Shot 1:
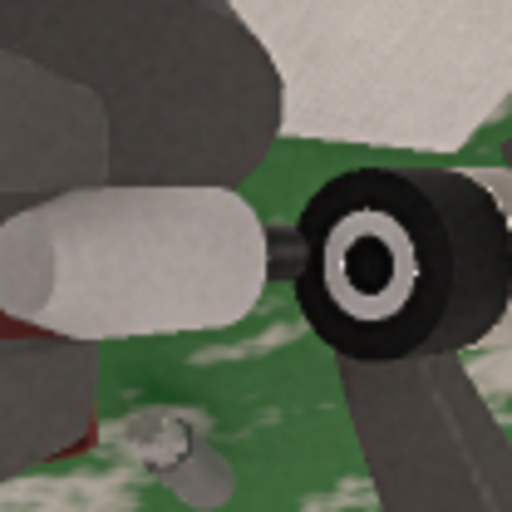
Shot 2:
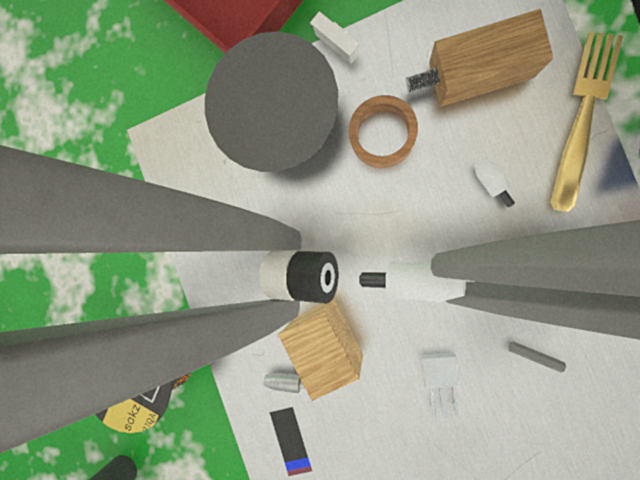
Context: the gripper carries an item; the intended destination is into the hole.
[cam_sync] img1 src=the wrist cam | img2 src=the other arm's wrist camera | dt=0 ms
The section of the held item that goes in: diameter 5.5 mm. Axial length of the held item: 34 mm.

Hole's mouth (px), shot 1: [368, 264]
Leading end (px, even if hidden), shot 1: [289, 252]
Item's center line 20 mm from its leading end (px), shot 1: [143, 260]
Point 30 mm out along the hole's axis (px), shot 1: [171, 279]
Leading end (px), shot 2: [360, 279]
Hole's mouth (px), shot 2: [327, 277]
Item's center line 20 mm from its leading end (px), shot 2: [417, 281]
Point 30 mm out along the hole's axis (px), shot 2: [410, 282]
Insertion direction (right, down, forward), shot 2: [-0.88, -0.01, 0.47]
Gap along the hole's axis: 12.0 mm
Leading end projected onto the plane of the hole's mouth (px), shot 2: [330, 277]
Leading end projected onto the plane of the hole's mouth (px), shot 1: [362, 248]

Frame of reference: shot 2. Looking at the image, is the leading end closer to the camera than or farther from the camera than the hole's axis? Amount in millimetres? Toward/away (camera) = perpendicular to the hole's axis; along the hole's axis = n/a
1.8 mm farther

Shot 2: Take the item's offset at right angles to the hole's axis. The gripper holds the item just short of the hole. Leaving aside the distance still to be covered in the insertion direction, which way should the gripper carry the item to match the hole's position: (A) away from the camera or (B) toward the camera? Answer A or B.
B

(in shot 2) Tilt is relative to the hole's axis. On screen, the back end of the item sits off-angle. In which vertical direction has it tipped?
Up
